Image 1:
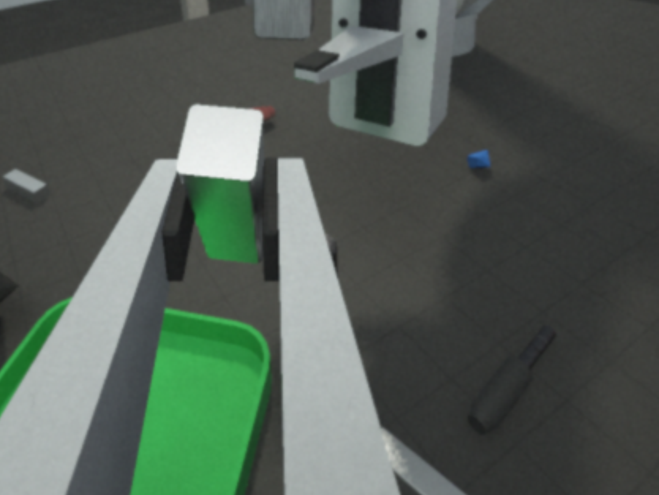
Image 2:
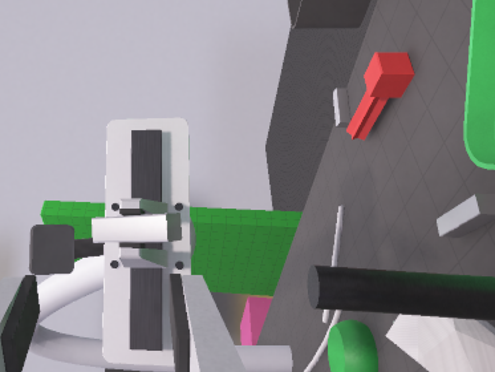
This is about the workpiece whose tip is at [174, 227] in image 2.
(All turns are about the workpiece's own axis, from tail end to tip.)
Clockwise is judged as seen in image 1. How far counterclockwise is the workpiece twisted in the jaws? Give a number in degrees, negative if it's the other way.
-6.6
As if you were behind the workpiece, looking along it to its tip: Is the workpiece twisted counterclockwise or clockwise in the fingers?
Clockwise
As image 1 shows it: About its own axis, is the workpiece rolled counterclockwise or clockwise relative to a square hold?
Clockwise
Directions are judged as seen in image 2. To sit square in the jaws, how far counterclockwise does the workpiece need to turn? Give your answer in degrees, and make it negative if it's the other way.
-6.6
